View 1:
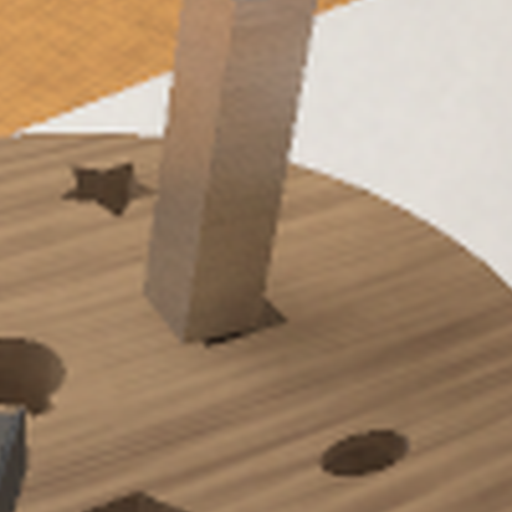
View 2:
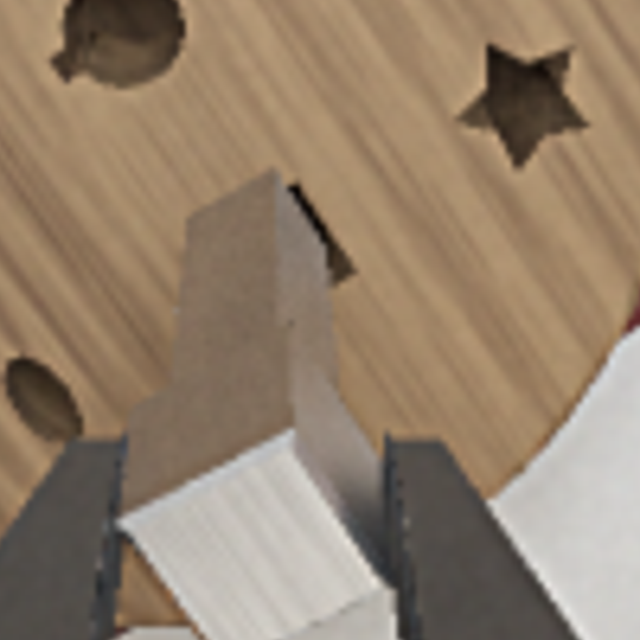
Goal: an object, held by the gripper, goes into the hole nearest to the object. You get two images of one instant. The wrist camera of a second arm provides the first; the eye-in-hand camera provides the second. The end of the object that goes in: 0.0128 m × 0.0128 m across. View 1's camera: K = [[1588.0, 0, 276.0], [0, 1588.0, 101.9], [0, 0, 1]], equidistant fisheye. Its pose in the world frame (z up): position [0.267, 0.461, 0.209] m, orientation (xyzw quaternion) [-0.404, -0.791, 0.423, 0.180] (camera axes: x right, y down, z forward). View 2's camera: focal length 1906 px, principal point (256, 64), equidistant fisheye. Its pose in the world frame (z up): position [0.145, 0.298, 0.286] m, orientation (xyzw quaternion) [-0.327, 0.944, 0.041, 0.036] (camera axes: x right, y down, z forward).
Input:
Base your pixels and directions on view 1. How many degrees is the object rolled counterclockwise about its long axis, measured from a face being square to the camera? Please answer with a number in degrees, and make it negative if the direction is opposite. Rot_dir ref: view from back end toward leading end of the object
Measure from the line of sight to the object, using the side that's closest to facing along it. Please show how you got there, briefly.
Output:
Across its leading end, its midline runs from (164, 320) to (234, 304)
Square to the camera, that would run from (160, 306) to (239, 318)
So it's rolled about 34° counterclockwise
=> 34

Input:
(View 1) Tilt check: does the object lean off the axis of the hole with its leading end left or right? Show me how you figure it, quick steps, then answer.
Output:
Leading end at (199, 312)
50 mm back along its center line: (246, 16)
If it were straight, that would be at (228, 13)
The difference has a component of 18.1 px right
At about 7.49 px/mm, that's 18.1 / 7.49 = 2.4 mm
Its back end leans asin(2.4 / 50) = 3° that way, so its leading end points left
=> left

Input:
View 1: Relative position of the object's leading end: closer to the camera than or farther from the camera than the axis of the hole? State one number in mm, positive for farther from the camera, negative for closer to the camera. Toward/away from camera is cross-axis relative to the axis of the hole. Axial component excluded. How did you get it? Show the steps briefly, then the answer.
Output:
View 1: leading end at (199, 312), hole at (224, 307)
View 2: leading end at (256, 231), hole at (279, 256)
Let g be the gap along the axis, d the offset away from view 1's camera, and s the offset to the right in view 1
s ≈ -3.5 mm
In view 1 it looks -1.1 mm out along the axis: 0.8 g + 0.6 d + 0.01 s = -1.1
In view 2 it looks -2.6 mm across the axis (right is positive): 1.0 d - 0.1 s = -2.6
Solving: g = 0.9 mm, d = -3.0 mm
=> -3.0

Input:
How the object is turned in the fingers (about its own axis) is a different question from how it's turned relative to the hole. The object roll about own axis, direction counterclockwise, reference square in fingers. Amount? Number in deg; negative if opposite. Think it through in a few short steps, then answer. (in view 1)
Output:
Across its leading end, its midline runs from (164, 320) to (234, 304)
Square in the fingers, that would run from (160, 307) to (239, 317)
So it's rolled about 31° counterclockwise
=> 31

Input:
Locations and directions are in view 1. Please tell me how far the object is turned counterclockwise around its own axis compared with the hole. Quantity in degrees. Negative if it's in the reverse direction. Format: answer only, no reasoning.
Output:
-2
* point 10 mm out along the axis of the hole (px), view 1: (229, 253)
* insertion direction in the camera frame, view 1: [-0.10, 0.87, 0.49]
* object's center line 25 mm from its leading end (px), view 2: (256, 306)
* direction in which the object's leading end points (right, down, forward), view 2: [0.00, -0.26, 0.97]
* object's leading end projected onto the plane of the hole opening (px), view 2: (256, 229)
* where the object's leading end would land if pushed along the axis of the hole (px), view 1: (199, 317)

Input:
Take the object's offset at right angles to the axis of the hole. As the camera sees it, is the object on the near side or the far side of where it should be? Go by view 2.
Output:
the near side

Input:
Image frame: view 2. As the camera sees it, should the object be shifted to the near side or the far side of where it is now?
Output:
the far side
